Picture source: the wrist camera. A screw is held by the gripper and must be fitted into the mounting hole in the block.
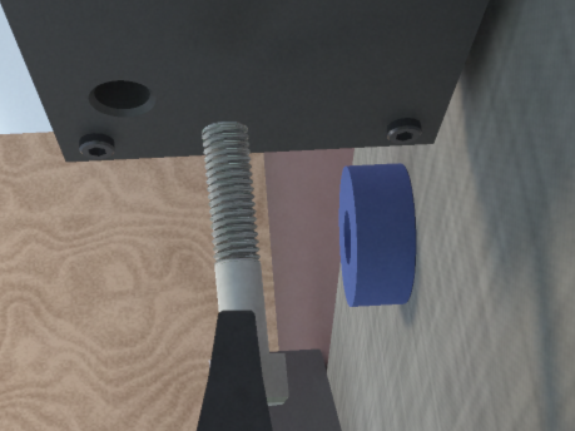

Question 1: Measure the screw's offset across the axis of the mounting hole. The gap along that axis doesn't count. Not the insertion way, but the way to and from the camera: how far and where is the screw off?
5.0 mm too close to the camera
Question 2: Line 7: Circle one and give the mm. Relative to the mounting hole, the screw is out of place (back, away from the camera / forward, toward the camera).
Forward, toward the camera, 5.0 mm
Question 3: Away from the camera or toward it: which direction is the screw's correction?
Away from the camera.
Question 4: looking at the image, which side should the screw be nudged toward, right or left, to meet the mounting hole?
left
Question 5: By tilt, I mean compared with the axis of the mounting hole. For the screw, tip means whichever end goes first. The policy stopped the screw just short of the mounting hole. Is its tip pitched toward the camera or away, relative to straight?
Its tip is pitched toward the camera.
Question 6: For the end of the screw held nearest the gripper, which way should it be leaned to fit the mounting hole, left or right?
left
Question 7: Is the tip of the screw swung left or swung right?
It's swung left.
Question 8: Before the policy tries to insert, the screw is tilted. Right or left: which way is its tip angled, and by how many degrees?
Left, 2.6 degrees
